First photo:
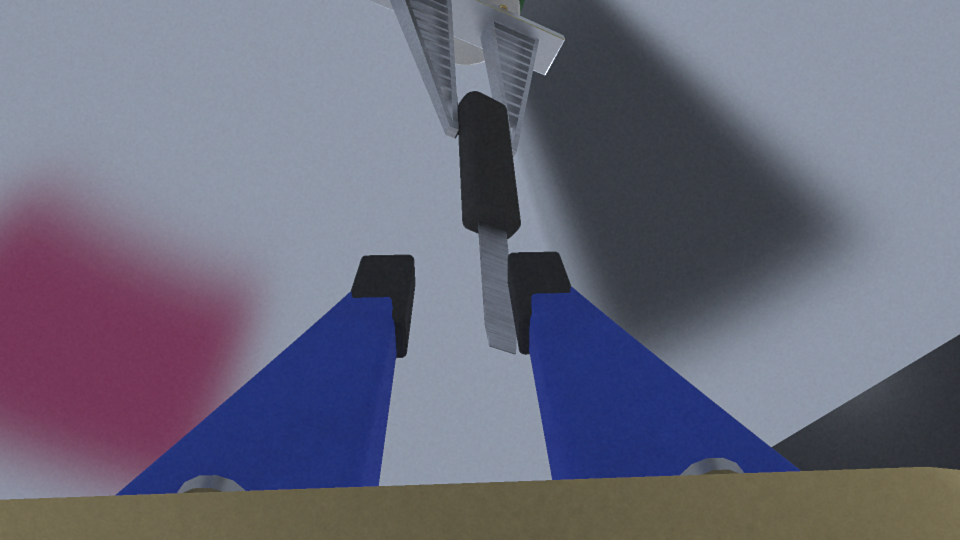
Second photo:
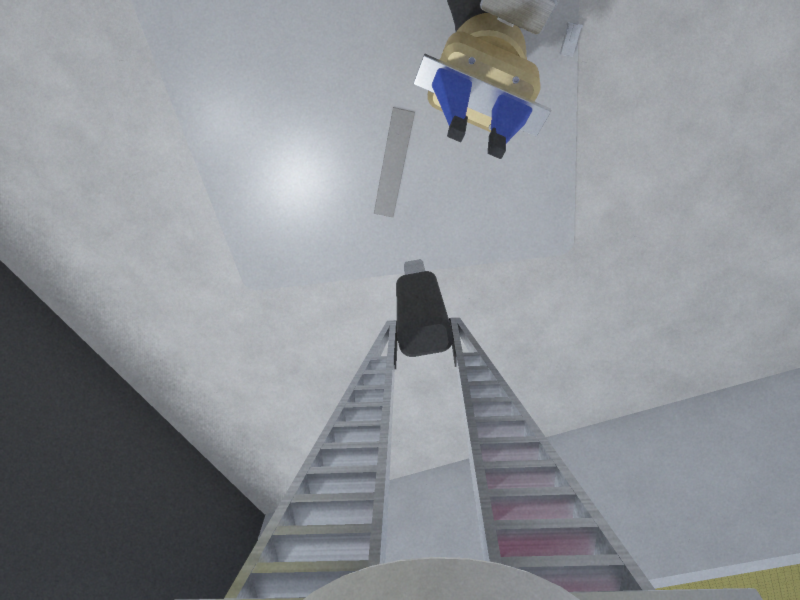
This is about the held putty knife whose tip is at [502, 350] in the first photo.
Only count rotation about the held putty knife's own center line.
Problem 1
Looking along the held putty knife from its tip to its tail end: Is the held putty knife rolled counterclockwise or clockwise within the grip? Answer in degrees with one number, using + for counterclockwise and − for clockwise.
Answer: -7.2
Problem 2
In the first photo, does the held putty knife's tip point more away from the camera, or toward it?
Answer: toward
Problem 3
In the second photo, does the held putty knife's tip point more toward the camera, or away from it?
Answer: away
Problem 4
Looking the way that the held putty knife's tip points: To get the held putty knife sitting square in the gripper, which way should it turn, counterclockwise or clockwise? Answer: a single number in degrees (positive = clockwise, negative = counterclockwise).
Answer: 7.2
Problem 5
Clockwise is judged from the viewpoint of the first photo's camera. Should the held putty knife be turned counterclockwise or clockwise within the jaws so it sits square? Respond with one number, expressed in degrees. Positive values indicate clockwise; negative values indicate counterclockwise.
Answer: -7.2
